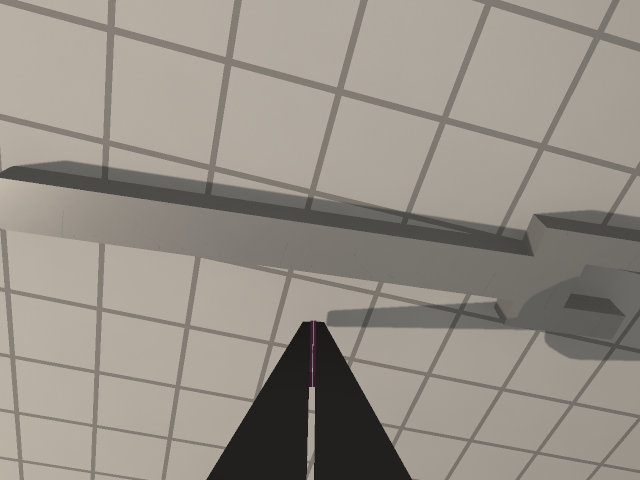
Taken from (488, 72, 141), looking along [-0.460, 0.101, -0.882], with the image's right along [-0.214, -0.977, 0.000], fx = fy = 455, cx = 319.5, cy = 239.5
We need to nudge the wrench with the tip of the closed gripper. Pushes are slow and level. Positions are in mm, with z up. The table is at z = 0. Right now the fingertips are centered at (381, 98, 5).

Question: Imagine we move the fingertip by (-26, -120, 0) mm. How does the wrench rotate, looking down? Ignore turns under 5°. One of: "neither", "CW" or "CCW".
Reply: neither
